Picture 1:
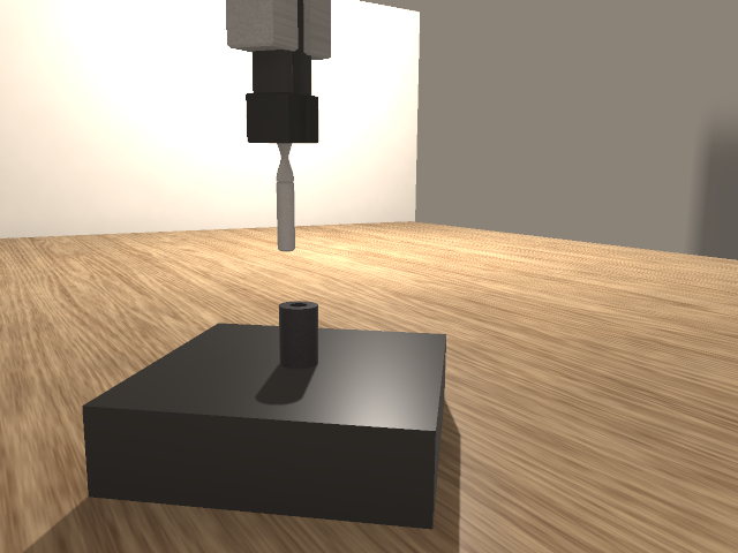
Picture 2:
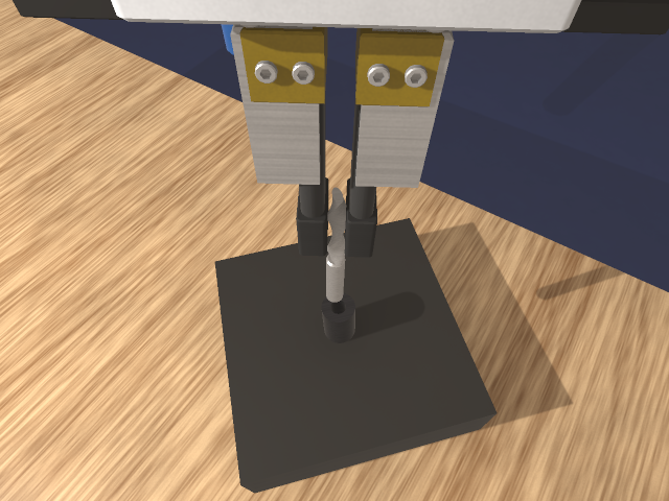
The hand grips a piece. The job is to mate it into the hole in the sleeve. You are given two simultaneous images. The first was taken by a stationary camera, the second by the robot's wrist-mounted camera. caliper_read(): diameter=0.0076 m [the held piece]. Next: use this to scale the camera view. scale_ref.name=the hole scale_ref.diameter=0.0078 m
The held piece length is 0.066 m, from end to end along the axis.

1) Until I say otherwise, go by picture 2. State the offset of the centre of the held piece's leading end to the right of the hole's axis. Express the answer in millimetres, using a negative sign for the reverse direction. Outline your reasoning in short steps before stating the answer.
Lower end at (334, 295), hole at (338, 306)
Gap along the axis ≈ 23.4 mm
Pushed straight in, it lands at (336, 318)
Its miss has a component of 2.8 px left
Scale that way ≈ 2.01 px/mm
Offset = 2.8 / 2.01 = 1.4 mm
Final answer: -1.4
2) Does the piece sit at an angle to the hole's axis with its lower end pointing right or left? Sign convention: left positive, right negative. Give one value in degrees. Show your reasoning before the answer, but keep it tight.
Lower end at (334, 295)
50 mm back along its center line: (336, 226)
If it were straight, that would be at (329, 228)
The difference has a component of 7.0 px right
At about 2.81 px/mm, that's 7.0 / 2.81 = 2.5 mm
Its back end leans asin(2.5 / 50) = 3° that way, so its lower end points left
Final answer: 3
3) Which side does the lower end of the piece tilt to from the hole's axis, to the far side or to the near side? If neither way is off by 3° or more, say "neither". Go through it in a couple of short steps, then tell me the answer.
If it were straight, the piece would be seen about 28° from end-on
It's seen about 29° from end-on
Its back end leans 29 - 28 = 1° to the far side, so its lower end points to the near side
Final answer: neither
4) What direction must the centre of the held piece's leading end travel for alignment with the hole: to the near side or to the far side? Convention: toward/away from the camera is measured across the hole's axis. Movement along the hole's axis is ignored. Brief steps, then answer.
Picture 2: lower end at (334, 295), hole at (338, 306)
Picture 1: lower end at (286, 250), hole at (298, 304)
Let g be the gap along the axis, d the offset away from picture 2's camera, and s the offset to the right in picture 2
s ≈ -1.4 mm
In picture 2 it looks 5.0 mm out along the axis: 0.45 g + 0.89 d + 0.01 s = 5.0
In picture 1 it looks 23.7 mm out along the axis: 0.98 g - 0.09 d - 0.19 s = 23.7
Solving: g = 23.3 mm, d = -6.2 mm
Final answer: far side
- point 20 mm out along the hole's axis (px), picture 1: (298, 259)
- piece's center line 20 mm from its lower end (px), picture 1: (285, 204)
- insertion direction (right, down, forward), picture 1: [-0.01, 0.99, 0.17]
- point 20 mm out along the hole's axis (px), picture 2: (337, 287)
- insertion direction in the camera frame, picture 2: [0.03, 0.56, 0.83]
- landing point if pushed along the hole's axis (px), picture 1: (287, 303)
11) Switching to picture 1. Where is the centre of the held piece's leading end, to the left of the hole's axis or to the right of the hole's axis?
left
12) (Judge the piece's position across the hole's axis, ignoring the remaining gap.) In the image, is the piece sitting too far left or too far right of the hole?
Left
